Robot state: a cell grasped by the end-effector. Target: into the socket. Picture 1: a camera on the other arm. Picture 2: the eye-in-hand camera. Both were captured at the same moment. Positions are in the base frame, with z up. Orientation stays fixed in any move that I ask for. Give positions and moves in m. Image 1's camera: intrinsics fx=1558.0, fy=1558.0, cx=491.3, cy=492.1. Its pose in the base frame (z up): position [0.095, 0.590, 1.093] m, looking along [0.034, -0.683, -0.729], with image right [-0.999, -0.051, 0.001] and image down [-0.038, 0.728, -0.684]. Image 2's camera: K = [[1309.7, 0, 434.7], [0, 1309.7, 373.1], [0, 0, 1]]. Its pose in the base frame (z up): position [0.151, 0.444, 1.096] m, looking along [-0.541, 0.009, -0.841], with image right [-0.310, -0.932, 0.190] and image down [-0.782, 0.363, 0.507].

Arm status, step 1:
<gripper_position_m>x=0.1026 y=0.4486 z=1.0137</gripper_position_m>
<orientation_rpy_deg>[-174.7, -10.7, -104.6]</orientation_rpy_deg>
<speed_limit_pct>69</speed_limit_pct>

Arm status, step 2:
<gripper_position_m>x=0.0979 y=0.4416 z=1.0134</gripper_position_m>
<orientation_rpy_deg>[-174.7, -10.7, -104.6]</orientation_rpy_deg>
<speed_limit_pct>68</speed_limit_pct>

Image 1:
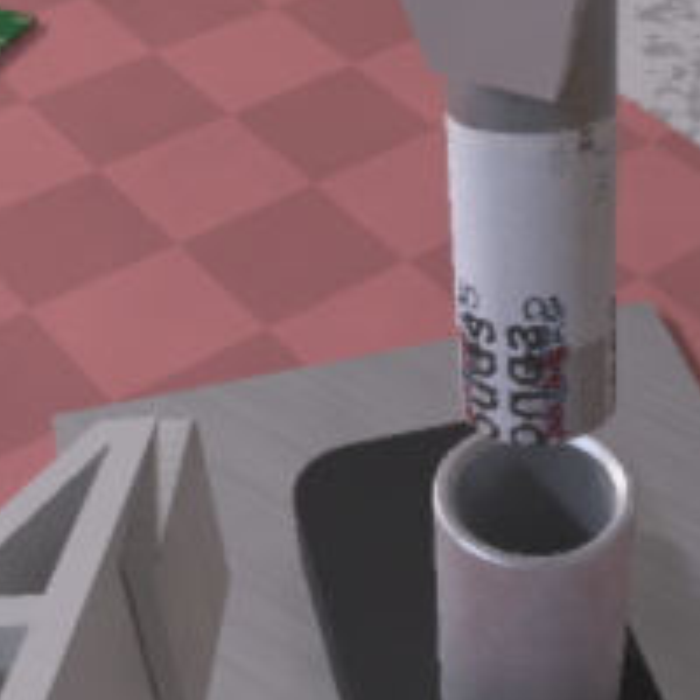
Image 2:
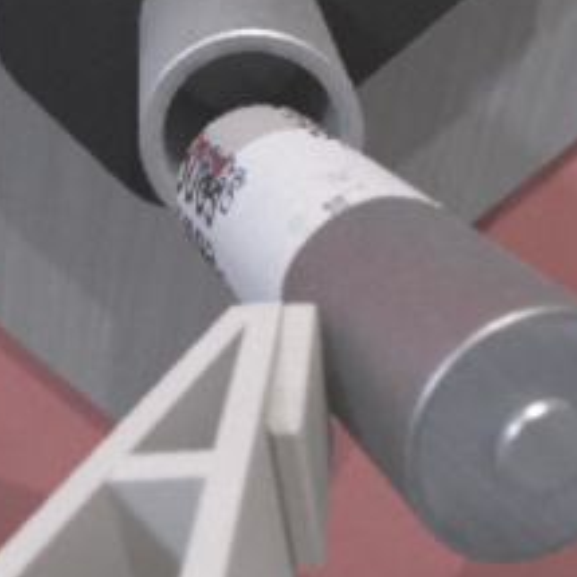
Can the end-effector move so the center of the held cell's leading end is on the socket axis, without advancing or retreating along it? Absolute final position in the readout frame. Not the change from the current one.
x=0.0978 y=0.4413 z=1.0134
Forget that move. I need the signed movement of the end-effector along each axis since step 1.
x=-0.0047 y=-0.0070 z=-0.0003
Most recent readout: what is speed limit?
68%
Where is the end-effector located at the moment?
x=0.0979 y=0.4416 z=1.0134
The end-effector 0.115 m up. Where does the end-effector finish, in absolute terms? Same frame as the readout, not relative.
x=0.0979 y=0.4416 z=1.1284
